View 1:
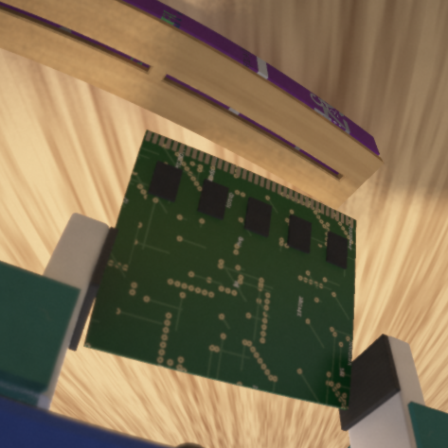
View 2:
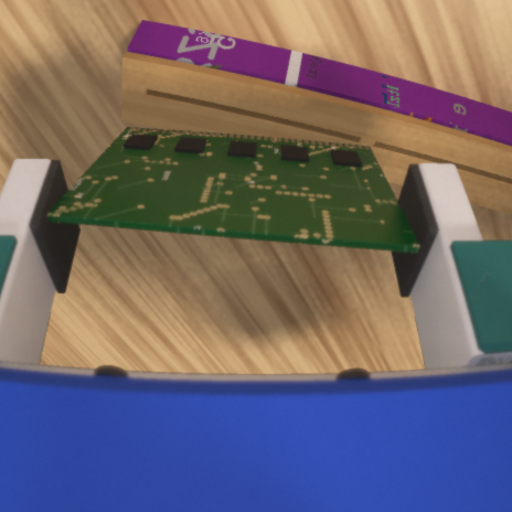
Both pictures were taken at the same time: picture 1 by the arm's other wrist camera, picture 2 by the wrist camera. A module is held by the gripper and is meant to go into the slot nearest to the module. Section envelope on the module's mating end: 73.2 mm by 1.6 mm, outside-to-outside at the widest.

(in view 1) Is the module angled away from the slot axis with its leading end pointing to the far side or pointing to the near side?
near side
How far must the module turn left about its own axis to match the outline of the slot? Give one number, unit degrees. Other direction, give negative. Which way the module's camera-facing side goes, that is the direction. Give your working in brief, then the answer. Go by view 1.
Across its leading end, its midline runs from (150, 132) to (351, 218)
Matched to the slot, that would run from (157, 122) to (341, 224)
So it's rolled about 8° left
So: -8
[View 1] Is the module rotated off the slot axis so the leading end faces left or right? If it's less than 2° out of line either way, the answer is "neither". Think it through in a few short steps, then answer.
Leading end at (260, 176)
50 mm back along its center line: (238, 333)
If it were straight, that would be at (293, 304)
The difference has a component of 64.4 px left
At about 4.18 px/mm, that's 64.4 / 4.18 = 15.4 mm
Its rear end leans asin(15.4 / 50) = 18° that way, so its leading end points right
So: right
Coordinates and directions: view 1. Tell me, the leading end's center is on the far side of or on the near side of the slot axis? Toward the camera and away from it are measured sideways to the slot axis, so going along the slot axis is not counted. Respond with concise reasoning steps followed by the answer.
View 1: leading end at (260, 176), slot at (263, 130)
View 2: leading end at (247, 137), slot at (252, 115)
Let g be the gap along the axis, d the offset away from view 1's camera, and s the offset to the right in view 1
s ≈ -5.1 mm
In view 1 it looks 13.2 mm out along the axis: 0.51 g + 0.86 d + 0.03 s = 13.2
In view 2 it looks 6.7 mm out along the axis: 0.59 g - 0.49 d + 0.64 s = 6.7
Solving: g = 20.0 mm, d = 3.7 mm
So: far side
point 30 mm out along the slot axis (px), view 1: (280, 181)
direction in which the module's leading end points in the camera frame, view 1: [0.13, -0.93, 0.34]
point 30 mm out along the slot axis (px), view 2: (237, 175)
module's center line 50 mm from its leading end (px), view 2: (235, 206)
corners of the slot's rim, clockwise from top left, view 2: (148, 90), (357, 137), (355, 142), (148, 95)
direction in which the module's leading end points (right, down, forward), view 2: [0.08, -0.41, 0.91]
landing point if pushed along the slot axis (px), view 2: (256, 100)
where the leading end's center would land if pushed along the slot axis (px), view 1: (251, 143)
